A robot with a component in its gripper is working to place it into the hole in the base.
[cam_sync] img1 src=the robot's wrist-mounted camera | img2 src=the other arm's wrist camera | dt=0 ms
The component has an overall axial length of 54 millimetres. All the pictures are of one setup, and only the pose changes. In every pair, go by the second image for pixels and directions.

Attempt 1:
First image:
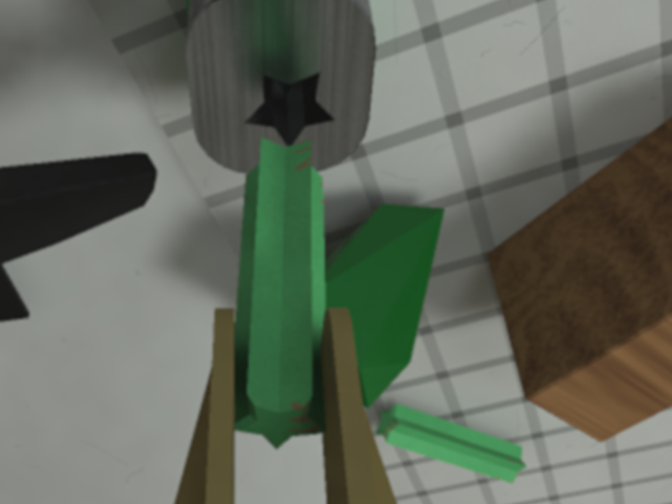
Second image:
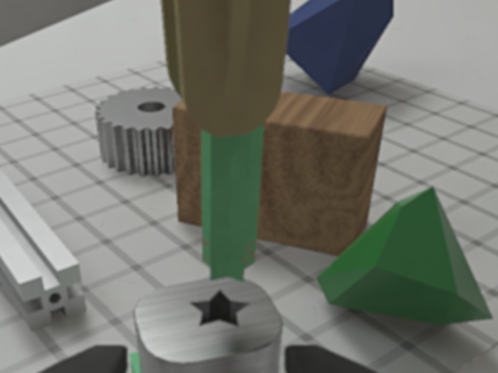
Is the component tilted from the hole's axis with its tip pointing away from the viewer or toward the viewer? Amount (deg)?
away, 2.6 degrees
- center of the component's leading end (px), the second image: (227, 270)
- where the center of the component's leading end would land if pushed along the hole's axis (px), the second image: (227, 310)

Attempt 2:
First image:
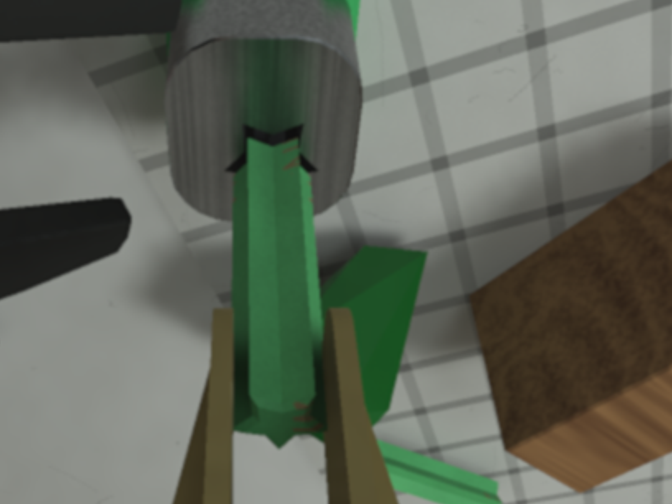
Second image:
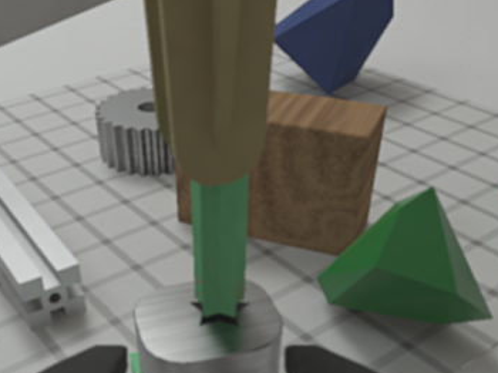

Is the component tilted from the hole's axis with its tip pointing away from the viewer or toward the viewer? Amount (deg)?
0.0 degrees
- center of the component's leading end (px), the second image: (219, 305)
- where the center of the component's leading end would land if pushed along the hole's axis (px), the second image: (219, 309)
